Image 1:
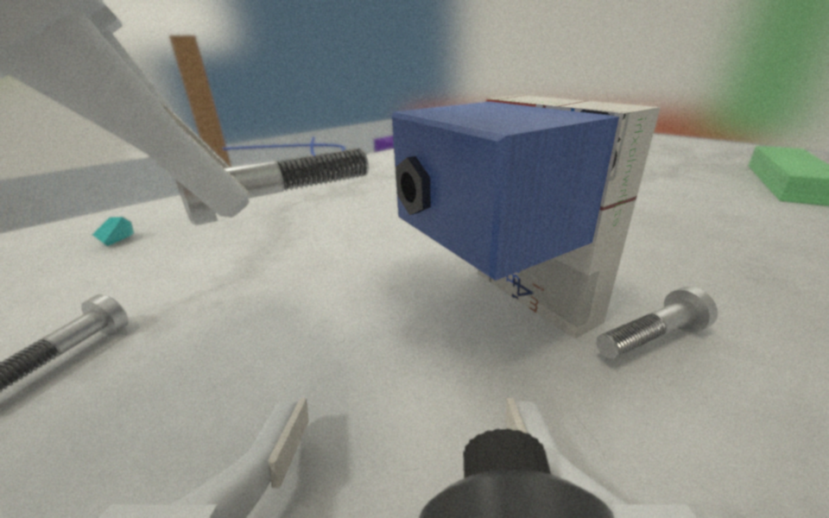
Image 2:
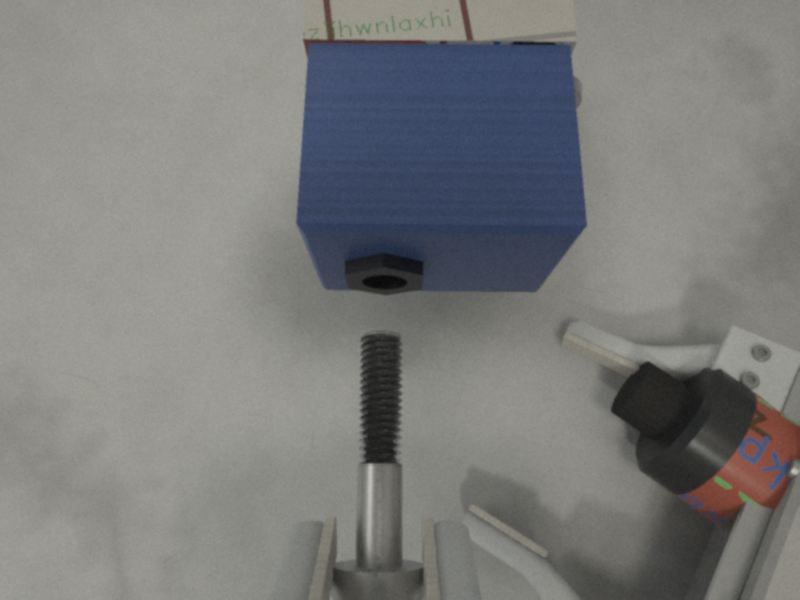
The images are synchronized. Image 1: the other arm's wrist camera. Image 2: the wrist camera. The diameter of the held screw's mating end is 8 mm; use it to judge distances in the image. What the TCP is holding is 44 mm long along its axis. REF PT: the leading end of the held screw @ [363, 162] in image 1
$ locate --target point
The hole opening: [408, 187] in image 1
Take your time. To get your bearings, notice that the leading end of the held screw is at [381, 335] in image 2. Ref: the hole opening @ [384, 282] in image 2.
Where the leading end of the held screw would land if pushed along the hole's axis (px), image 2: [383, 265]
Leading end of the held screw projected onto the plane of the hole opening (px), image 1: [406, 154]

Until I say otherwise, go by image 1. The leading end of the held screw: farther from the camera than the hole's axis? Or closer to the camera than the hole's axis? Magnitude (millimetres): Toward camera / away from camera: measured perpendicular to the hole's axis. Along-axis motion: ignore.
Closer, 2.9 mm

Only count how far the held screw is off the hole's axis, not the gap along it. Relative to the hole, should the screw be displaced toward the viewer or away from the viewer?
Away from the viewer
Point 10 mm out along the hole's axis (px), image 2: [383, 329]
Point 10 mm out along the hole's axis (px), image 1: [378, 193]
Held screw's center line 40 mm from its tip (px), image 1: [200, 189]
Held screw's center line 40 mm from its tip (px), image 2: [378, 574]
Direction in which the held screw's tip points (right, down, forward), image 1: [0.85, -0.27, 0.45]

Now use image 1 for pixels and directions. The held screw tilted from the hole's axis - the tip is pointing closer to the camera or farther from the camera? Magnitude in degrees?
0 degrees
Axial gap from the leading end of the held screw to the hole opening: 13.7 mm

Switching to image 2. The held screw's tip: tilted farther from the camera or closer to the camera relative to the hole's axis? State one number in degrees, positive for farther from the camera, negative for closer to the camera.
0

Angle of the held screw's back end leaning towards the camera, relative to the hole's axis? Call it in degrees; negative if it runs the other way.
0
